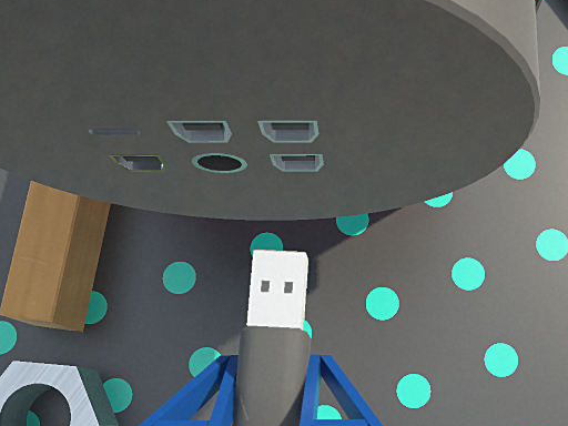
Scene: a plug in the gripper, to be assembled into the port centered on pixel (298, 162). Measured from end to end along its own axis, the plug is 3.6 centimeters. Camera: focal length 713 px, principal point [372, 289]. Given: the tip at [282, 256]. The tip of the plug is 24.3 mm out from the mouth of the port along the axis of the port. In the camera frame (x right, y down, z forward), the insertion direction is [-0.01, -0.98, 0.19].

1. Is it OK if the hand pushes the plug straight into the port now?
No. Tilt the plug's back end 3.5° right, pivoting on its tip. Shift the plug 2.4 mm right and 23.1 mm away from the camera. Then guide it straight in.

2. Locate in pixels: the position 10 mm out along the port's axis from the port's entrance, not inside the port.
[297, 212]

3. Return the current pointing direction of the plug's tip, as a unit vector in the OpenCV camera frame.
[0.05, -0.98, 0.19]

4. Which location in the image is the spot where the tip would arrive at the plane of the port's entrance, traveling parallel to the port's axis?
[285, 111]

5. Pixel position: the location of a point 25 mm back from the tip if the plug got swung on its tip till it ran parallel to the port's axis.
[280, 417]

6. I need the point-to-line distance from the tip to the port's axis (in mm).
23.2 mm
